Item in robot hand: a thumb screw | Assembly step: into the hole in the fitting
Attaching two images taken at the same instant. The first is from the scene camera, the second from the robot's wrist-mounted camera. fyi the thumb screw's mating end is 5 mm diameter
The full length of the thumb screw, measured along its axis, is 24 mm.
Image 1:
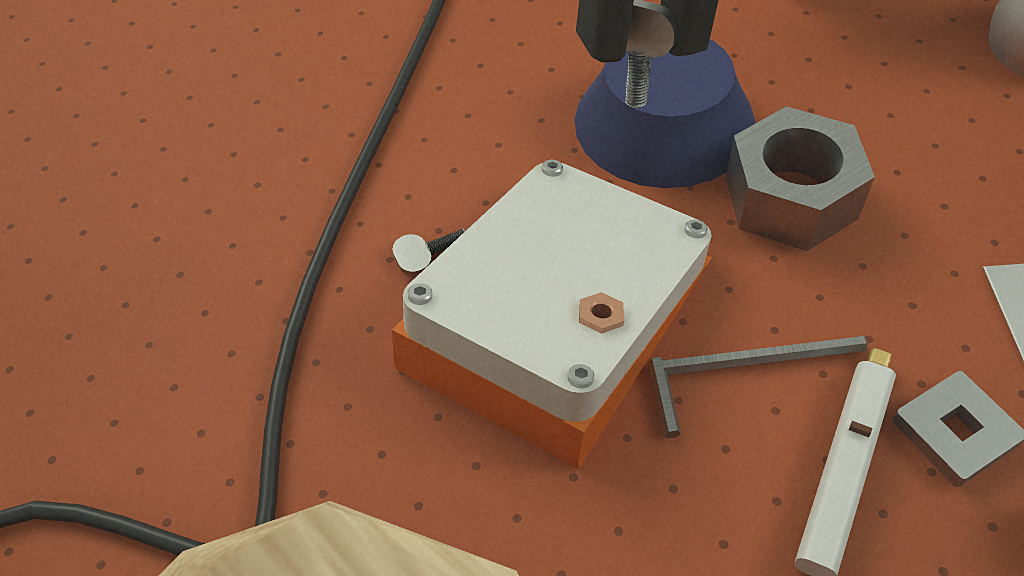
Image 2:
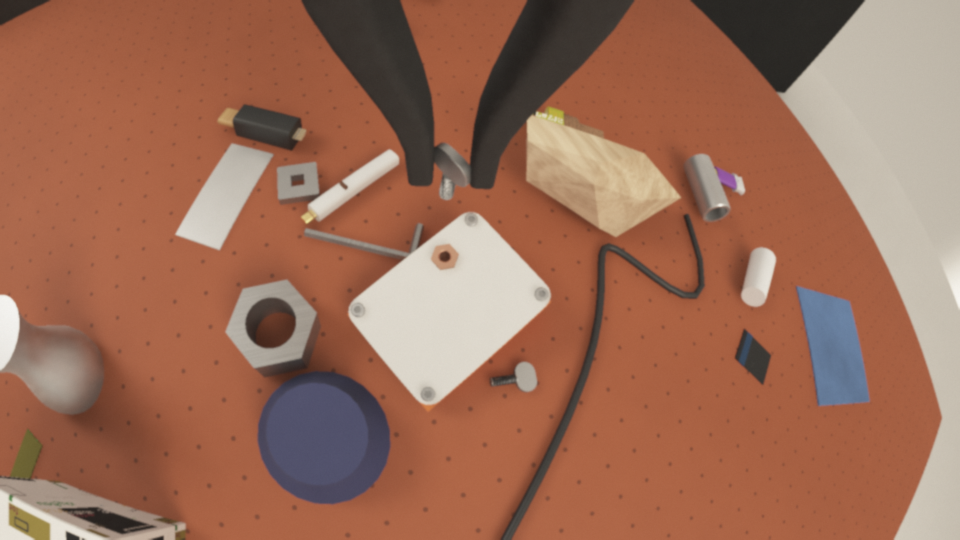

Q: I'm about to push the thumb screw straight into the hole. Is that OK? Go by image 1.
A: No. Swing the thumb screw's rear end 4 degrees right and 2 degrees farther from the camera, pivoting on its leading end. Move the thumb screw 1 mm right and 1 mm closer to the camera. Then slide it straight in.
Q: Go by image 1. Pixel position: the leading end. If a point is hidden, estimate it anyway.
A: (635,101)
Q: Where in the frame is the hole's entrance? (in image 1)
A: (601,309)
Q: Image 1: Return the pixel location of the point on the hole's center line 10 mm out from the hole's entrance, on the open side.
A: (606,283)
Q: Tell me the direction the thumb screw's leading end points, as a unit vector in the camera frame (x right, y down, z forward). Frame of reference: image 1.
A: [0.02, 0.70, 0.71]
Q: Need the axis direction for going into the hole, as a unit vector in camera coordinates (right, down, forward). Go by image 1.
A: [-0.05, 0.72, 0.70]
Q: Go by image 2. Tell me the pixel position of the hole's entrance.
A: (444,256)
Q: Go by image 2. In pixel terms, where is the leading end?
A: (446,193)
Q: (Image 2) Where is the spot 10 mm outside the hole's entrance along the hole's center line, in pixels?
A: (445,248)
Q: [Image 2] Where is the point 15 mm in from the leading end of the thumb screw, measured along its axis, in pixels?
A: (450,171)
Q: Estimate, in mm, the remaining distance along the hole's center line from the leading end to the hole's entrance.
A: 66 mm
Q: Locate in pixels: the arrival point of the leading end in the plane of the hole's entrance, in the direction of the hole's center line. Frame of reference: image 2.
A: (444,258)
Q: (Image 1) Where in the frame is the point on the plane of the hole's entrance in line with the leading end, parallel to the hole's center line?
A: (600,306)
